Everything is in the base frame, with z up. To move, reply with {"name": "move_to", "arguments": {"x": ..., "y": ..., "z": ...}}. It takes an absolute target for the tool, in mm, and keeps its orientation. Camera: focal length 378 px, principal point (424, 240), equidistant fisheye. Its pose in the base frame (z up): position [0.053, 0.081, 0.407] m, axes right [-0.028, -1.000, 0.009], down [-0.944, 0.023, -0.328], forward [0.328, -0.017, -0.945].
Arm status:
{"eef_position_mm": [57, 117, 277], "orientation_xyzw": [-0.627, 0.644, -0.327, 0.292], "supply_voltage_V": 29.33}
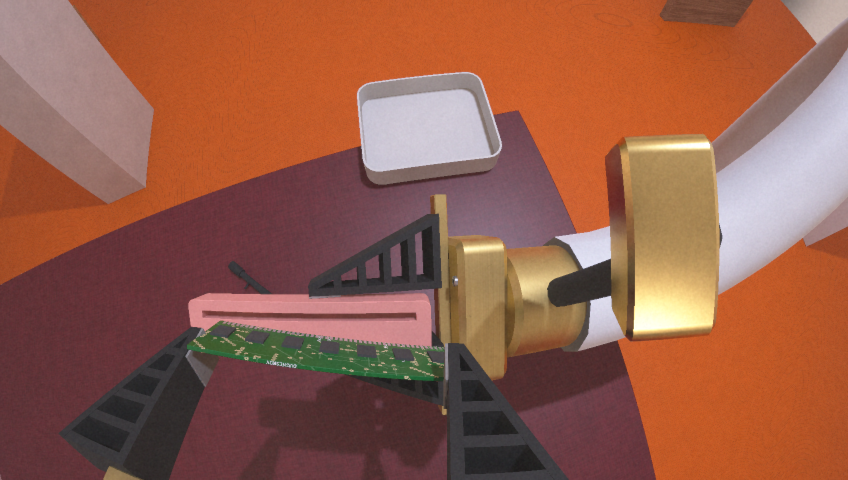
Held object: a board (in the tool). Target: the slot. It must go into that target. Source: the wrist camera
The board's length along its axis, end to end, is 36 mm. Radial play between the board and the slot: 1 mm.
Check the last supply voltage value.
29.33 V
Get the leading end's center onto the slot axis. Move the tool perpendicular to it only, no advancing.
{"name": "move_to", "arguments": {"x": 64, "y": 132, "z": 280}}
